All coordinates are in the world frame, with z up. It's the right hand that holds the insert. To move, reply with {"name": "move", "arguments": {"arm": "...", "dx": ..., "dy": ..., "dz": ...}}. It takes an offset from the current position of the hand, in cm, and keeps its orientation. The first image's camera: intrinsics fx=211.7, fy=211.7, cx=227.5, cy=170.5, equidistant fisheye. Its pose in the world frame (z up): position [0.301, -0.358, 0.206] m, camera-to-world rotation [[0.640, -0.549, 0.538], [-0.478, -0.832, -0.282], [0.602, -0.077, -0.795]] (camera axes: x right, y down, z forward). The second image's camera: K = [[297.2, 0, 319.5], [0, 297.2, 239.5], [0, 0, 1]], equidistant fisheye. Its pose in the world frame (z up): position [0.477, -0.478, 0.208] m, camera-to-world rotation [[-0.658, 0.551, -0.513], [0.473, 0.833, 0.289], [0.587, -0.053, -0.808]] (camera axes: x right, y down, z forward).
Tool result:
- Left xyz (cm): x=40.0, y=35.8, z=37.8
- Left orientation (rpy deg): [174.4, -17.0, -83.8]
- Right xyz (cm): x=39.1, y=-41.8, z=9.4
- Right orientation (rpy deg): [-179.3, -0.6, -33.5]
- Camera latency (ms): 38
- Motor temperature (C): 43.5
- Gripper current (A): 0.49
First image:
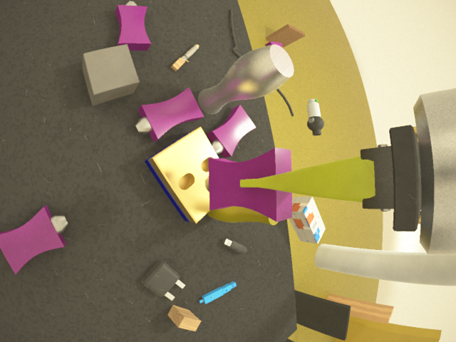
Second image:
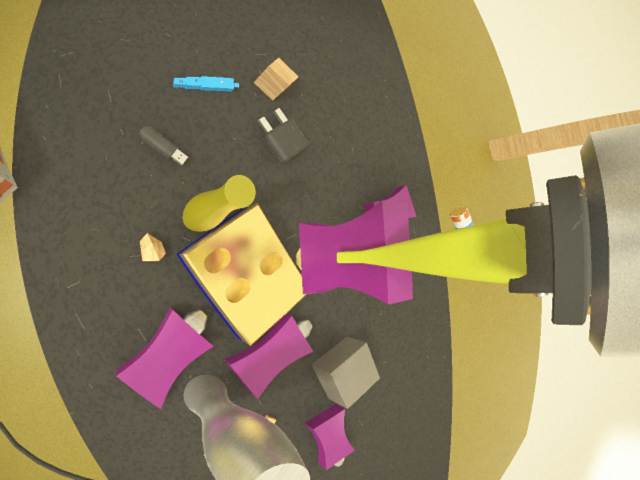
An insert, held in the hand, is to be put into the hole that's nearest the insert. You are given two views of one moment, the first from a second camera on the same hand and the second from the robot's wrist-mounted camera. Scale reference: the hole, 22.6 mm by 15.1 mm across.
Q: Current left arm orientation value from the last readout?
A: [174.4, -17.0, -83.8]
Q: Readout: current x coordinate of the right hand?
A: 39.1
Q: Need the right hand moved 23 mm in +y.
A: {"name": "move", "arguments": {"arm": "right", "dx": 0.0, "dy": 2.3, "dz": 0.0}}
